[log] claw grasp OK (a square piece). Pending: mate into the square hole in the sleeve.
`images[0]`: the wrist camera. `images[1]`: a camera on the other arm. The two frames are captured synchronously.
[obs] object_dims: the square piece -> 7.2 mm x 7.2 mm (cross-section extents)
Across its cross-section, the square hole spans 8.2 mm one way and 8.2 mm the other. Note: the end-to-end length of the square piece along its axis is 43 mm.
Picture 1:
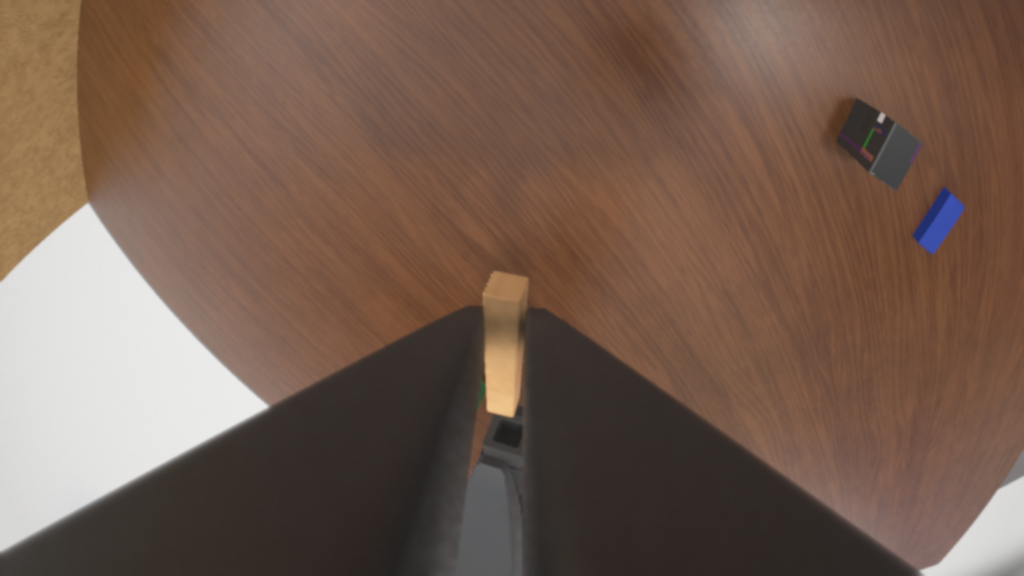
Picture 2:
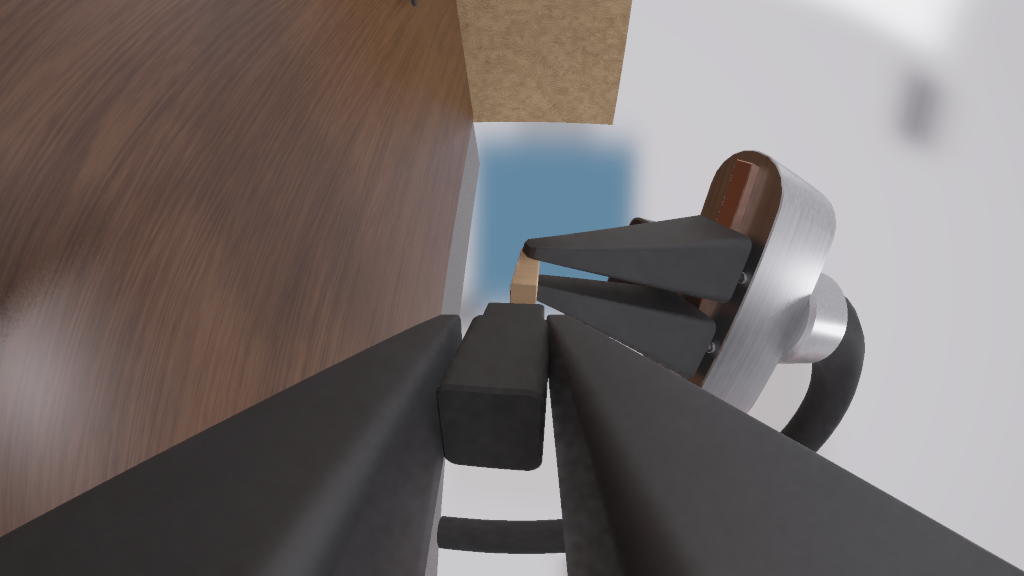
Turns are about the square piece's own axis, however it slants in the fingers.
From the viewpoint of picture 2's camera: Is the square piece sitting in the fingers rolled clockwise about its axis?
No
